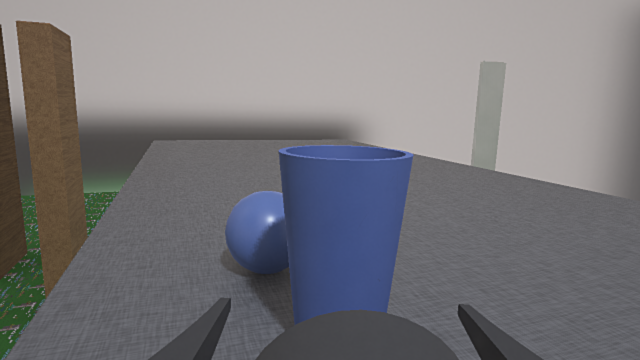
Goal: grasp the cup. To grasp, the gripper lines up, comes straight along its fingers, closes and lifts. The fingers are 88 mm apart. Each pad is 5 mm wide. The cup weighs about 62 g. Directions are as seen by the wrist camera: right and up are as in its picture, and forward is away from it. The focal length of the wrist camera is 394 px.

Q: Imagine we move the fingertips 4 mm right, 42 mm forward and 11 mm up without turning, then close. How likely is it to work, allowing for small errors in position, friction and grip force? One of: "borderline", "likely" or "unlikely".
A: borderline
